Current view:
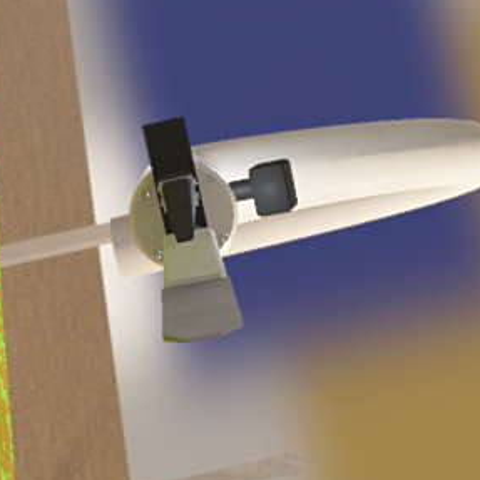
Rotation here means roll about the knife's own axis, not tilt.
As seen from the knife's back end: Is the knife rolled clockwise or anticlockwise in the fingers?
Anticlockwise
